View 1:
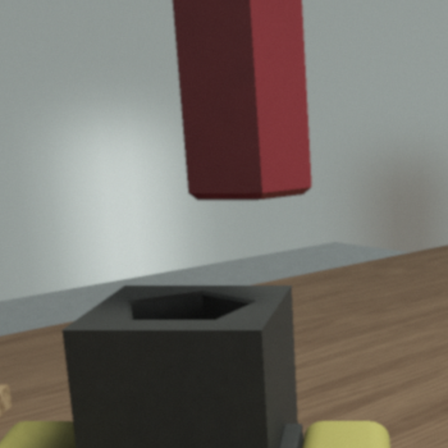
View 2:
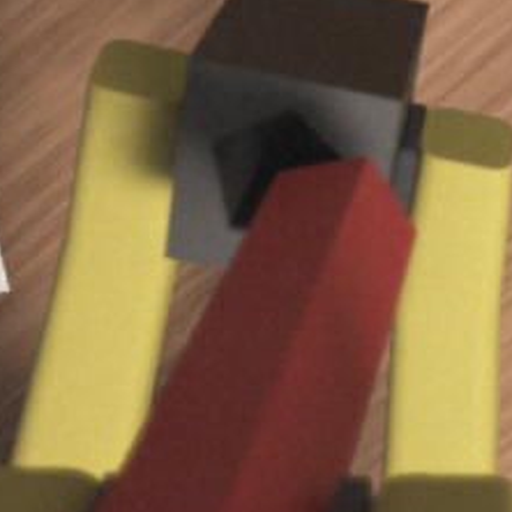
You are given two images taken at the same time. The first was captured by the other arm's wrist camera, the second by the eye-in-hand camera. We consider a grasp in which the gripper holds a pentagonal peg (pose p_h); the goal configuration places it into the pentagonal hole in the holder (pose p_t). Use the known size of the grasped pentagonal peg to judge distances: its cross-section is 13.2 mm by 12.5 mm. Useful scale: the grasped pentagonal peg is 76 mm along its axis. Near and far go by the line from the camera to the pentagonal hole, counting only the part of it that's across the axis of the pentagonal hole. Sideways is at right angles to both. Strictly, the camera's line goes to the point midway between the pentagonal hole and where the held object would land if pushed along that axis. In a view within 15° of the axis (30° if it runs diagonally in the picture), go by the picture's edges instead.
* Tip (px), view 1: [247, 196]
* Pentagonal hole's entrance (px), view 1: [187, 305]
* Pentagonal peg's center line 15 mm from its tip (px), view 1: [237, 49]
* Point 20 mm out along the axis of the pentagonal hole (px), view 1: [172, 116]
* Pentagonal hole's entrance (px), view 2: [280, 181]
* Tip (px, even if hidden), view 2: [341, 220]
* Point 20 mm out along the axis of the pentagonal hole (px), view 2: [245, 265]
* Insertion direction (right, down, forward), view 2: [-0.03, -0.47, 0.88]
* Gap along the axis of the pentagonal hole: 11.5 mm
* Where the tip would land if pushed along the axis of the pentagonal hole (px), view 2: [355, 174]
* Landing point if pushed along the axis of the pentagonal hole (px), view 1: [253, 301]
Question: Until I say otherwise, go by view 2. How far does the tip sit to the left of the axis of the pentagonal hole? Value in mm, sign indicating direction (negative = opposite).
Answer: -6.3
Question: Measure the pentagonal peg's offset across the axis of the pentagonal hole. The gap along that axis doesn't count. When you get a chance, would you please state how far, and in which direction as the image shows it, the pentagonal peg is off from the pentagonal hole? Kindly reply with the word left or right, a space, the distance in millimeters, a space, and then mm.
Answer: right 6.3 mm
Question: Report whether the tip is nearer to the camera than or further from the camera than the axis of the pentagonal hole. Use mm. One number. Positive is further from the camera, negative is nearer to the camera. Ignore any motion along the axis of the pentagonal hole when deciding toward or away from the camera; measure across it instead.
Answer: -3.4
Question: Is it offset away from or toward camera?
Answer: Toward
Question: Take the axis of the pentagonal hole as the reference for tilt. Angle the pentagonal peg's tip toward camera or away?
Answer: toward
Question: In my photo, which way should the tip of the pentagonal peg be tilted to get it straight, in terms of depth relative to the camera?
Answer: Toward the camera
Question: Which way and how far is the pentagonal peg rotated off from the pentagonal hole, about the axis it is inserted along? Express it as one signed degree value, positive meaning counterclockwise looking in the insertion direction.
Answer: -12°
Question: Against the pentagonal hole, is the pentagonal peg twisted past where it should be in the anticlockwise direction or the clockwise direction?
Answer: clockwise
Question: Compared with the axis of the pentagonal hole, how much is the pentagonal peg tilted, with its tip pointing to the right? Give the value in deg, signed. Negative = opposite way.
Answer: +2
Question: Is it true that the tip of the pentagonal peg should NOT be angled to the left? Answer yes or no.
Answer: no
